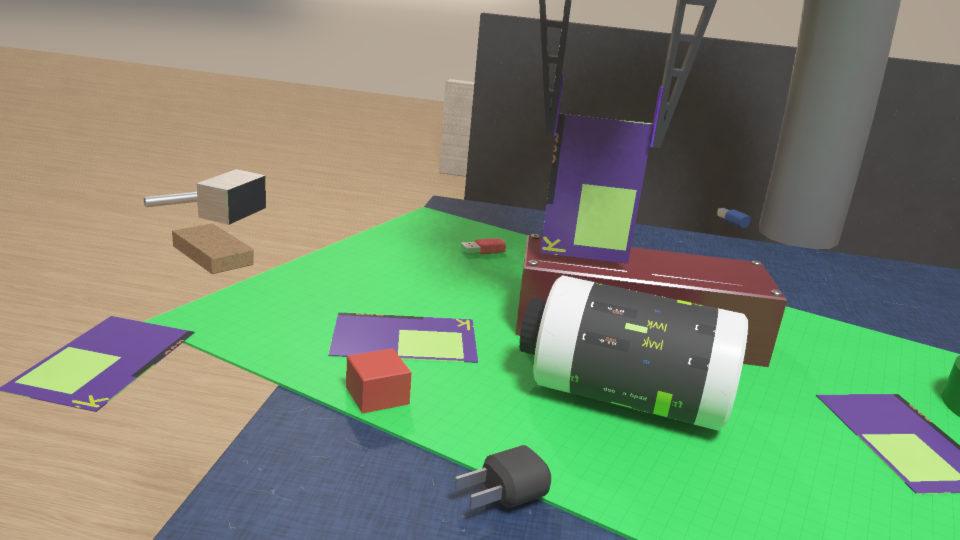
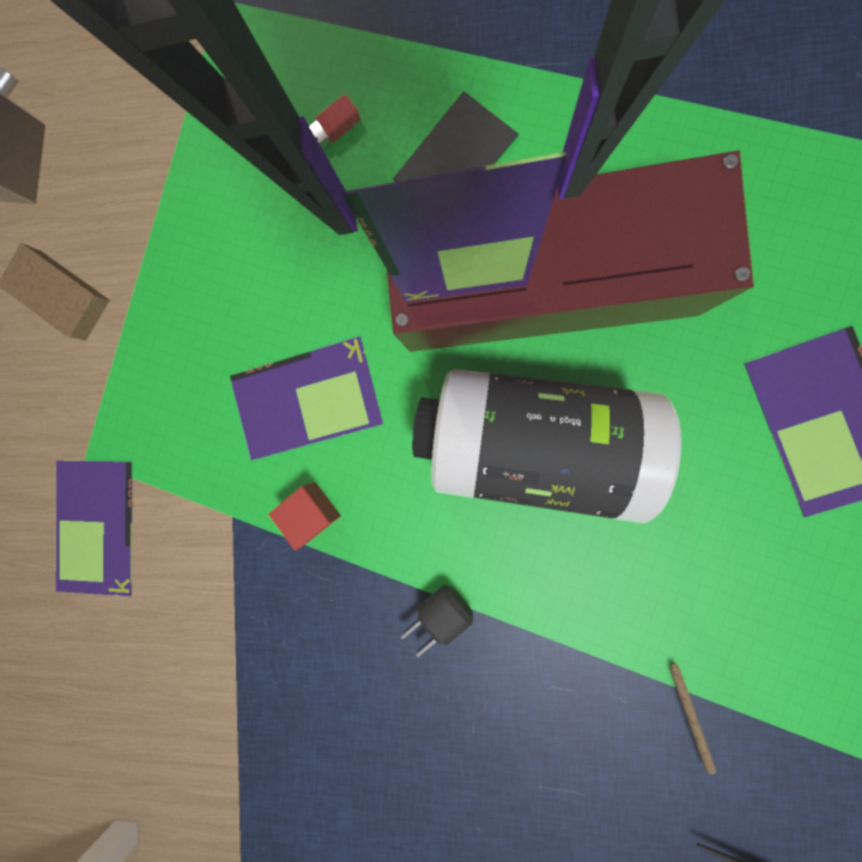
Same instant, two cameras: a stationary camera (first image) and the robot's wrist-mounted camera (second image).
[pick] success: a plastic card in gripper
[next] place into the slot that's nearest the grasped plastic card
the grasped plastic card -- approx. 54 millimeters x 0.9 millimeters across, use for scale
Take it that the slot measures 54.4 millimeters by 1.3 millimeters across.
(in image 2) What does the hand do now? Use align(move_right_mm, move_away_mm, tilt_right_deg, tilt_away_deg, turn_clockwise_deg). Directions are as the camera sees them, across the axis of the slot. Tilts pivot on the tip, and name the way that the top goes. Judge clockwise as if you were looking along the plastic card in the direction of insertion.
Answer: align(0.1, 0.0, 0, 0, 0)

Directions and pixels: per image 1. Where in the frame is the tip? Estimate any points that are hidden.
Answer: (583, 258)

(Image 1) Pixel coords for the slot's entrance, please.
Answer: (582, 266)

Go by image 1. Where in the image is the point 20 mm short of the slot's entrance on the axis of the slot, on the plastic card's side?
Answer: (587, 235)

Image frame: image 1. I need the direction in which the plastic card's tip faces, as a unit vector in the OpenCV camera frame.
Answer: [-0.09, 0.92, 0.39]

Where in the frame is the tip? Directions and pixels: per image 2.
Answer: (465, 293)

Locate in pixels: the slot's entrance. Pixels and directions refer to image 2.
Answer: (466, 296)

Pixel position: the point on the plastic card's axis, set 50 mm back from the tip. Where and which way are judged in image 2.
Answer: (459, 242)

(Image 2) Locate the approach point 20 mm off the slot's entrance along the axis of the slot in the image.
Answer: (464, 281)

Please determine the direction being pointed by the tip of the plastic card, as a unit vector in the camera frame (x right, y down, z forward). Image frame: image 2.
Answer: [0.13, 0.00, 0.99]

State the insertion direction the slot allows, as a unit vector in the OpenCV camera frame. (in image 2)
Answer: [0.12, 0.00, 0.99]

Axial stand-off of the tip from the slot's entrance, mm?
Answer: 5 mm

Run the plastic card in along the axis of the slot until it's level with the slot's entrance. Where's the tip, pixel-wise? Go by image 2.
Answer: (465, 296)

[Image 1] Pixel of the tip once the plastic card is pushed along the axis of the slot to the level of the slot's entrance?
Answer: (582, 266)

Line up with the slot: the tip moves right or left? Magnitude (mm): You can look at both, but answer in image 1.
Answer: 0 mm
